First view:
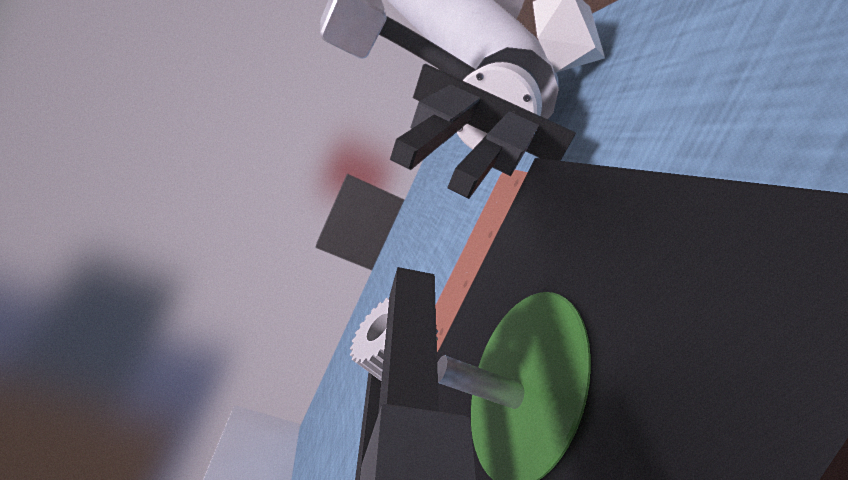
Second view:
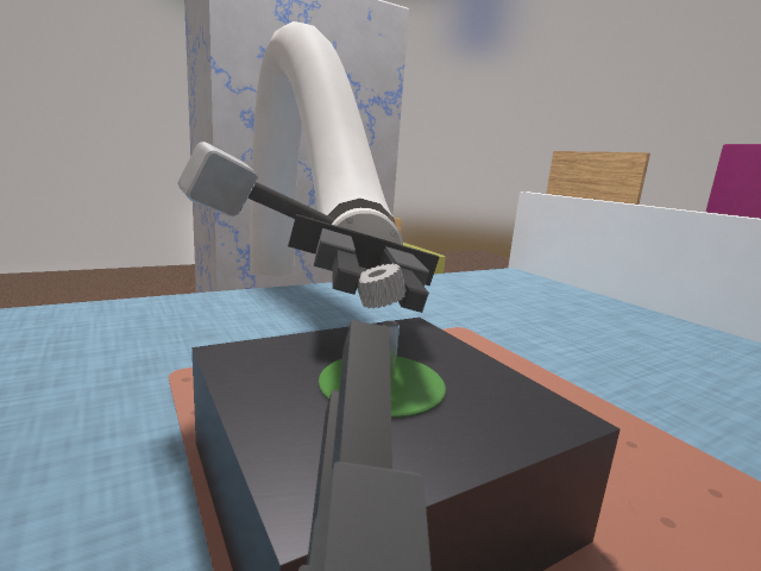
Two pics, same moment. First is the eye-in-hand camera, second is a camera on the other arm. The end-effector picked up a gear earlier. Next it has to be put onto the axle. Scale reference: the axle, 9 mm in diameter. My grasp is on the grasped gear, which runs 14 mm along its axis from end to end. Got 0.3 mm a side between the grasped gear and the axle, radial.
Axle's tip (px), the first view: (440, 368)
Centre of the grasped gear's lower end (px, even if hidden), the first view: (409, 351)
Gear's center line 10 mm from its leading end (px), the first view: (387, 334)
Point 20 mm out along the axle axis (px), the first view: (385, 349)
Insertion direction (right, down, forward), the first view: [0.89, 0.39, 0.25]
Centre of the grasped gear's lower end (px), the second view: (384, 297)
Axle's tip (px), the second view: (390, 323)
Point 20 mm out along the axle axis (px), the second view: (393, 286)
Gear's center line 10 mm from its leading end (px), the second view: (379, 280)
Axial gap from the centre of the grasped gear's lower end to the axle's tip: 13 mm
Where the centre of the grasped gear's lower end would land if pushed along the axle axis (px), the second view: (382, 322)
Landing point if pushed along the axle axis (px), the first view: (446, 365)
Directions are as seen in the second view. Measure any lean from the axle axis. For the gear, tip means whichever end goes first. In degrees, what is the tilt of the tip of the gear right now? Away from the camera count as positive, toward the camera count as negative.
+5°
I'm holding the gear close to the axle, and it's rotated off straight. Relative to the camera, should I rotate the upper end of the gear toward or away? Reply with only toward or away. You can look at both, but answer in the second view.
away
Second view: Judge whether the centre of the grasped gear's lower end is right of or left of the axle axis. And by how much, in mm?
4 mm left
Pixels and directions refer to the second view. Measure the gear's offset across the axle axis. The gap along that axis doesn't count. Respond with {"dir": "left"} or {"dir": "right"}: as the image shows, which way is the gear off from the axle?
{"dir": "left"}
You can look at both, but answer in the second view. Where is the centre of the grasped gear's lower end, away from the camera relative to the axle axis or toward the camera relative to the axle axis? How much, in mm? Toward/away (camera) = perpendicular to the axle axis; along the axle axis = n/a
1 mm away
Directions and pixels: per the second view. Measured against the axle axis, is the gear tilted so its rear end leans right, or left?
Left
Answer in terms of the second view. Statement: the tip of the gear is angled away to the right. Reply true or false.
true
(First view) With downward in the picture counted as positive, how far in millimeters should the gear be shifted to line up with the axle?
+2 mm
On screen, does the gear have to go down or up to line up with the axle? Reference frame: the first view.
Down
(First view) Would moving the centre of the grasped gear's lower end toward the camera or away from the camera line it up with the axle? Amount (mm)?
4 mm away
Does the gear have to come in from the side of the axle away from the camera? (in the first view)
No
